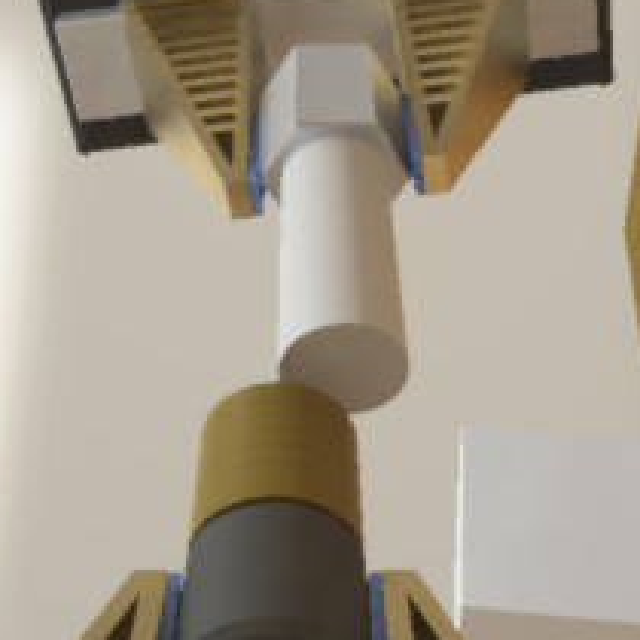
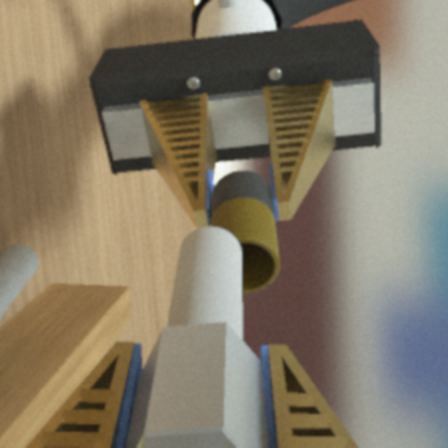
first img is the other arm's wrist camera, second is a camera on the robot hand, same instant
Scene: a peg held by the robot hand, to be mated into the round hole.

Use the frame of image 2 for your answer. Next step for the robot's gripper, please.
Tilt the peg's back end 8° away from the camera, pivoting on its tip. Shift the peg 9 mm right and 7 mm away from the camera. Then guide it straight in.
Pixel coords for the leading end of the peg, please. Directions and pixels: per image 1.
x=344, y=370
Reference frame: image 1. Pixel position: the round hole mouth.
x=279, y=441
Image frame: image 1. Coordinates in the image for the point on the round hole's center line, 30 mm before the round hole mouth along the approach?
x=283, y=297
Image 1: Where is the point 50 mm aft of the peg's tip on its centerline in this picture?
x=333, y=139
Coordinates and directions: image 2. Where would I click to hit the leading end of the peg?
x=210, y=254
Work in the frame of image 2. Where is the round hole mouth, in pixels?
x=244, y=266
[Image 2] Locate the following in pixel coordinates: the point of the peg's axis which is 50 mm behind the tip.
x=198, y=413
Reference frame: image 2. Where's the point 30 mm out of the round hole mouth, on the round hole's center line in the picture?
x=247, y=359
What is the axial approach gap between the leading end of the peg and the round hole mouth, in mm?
3 mm
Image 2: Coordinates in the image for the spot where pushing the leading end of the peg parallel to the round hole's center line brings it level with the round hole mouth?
x=210, y=245
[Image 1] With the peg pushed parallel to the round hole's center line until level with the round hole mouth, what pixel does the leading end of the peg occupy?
x=345, y=388
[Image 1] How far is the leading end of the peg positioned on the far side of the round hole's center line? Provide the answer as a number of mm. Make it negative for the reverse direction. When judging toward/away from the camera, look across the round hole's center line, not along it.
-8
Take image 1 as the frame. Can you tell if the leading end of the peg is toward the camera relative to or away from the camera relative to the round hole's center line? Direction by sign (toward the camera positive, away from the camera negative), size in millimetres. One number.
8
